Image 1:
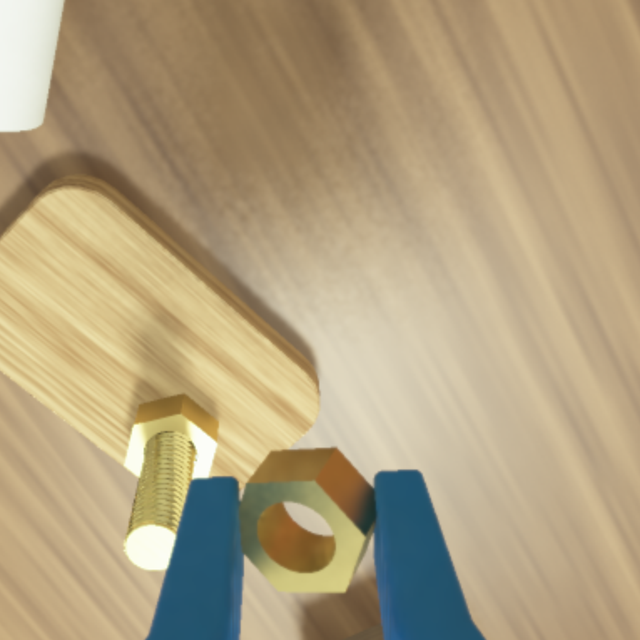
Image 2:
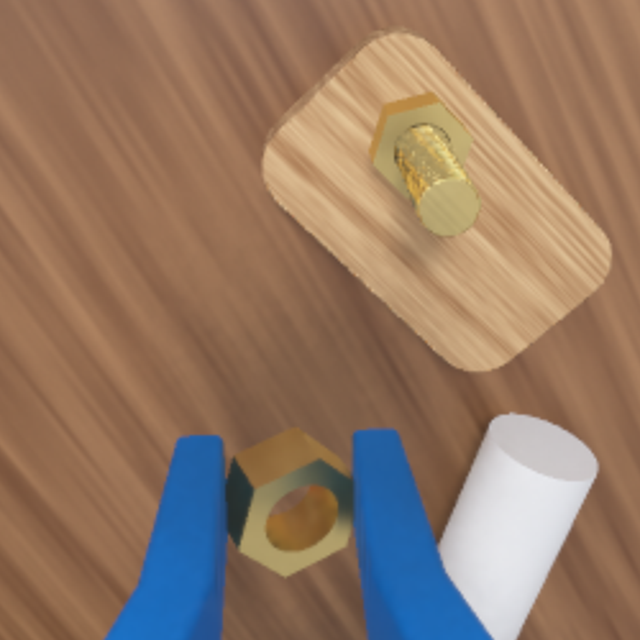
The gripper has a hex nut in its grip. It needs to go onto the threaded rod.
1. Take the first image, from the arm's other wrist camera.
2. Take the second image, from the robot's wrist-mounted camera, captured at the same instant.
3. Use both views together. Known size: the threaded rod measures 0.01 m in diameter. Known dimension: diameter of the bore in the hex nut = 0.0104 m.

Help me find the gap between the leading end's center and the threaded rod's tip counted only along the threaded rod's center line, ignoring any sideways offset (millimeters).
30 mm
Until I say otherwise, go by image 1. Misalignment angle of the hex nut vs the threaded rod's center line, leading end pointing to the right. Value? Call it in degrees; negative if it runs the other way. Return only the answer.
21
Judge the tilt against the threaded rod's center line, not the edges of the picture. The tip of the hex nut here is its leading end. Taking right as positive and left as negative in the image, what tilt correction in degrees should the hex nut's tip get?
-21°
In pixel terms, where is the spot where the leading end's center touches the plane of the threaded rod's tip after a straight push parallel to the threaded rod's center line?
(313, 392)
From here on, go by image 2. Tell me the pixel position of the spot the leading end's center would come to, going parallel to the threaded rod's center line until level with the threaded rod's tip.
(276, 376)
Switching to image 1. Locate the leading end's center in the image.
(319, 501)
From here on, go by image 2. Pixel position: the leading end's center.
(278, 483)
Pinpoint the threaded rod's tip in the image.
(449, 208)
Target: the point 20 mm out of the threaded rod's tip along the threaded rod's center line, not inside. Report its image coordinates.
(473, 259)
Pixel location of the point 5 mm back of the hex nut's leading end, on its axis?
(292, 504)
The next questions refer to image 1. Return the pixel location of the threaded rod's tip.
(153, 548)
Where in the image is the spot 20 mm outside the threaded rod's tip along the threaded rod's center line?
(138, 629)
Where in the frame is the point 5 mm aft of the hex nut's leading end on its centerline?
(305, 522)
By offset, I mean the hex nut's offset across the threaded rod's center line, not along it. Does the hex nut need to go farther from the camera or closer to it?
Farther from the camera, by 32 mm.
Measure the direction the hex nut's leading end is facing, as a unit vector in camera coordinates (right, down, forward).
[0.33, -0.40, 0.85]
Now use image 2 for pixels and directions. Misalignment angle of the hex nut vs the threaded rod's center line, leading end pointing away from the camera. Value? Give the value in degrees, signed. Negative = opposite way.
-5
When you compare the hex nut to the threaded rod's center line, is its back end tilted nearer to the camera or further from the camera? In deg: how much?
further, 5°
